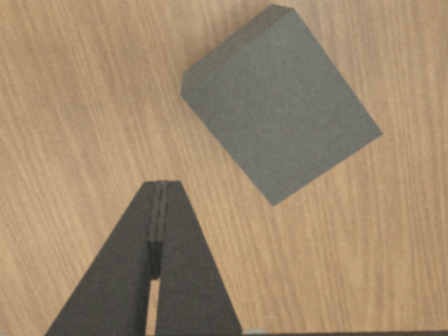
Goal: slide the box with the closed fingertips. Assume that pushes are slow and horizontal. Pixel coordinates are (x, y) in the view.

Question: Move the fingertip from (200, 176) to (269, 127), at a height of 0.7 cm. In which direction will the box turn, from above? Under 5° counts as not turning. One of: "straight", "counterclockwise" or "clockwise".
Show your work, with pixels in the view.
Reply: In the view, it goes mostly right.
The center of mass is at (272, 100). Projected to the push's height, it's at (265, 90).
The push's line passes below the center of mass.
Pushing right, below the center of mass, turns it counterclockwise.
Answer: counterclockwise
